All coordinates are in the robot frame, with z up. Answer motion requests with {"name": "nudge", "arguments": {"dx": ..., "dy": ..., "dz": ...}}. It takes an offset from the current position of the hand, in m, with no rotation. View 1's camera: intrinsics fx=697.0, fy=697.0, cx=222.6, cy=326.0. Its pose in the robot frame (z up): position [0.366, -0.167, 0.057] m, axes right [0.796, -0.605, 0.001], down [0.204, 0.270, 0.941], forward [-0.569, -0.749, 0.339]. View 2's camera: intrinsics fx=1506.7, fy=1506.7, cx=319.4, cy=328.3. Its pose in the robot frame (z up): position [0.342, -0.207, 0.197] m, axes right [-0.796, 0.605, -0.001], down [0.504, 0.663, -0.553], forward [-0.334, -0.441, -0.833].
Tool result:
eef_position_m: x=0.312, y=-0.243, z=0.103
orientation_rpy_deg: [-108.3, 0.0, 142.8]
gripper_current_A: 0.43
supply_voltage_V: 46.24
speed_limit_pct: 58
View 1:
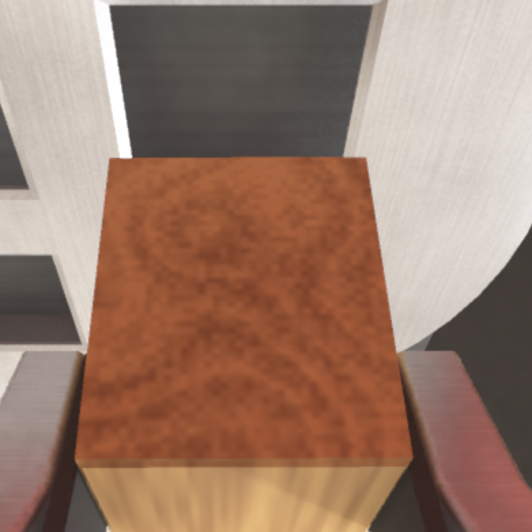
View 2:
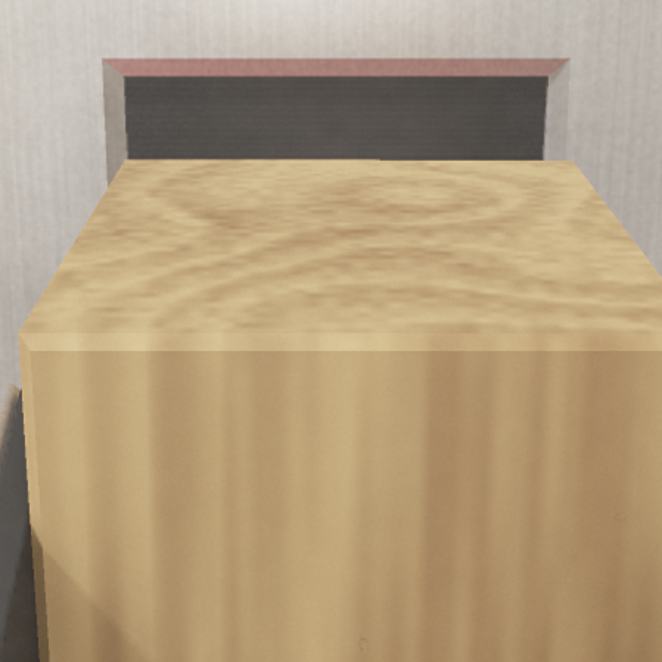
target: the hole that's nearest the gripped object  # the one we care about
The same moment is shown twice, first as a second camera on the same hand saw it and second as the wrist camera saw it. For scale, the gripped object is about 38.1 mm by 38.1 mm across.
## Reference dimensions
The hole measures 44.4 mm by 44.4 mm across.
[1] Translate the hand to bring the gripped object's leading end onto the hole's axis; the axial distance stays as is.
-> {"name": "nudge", "arguments": {"dx": 0.001, "dy": 0.000, "dz": -0.001}}
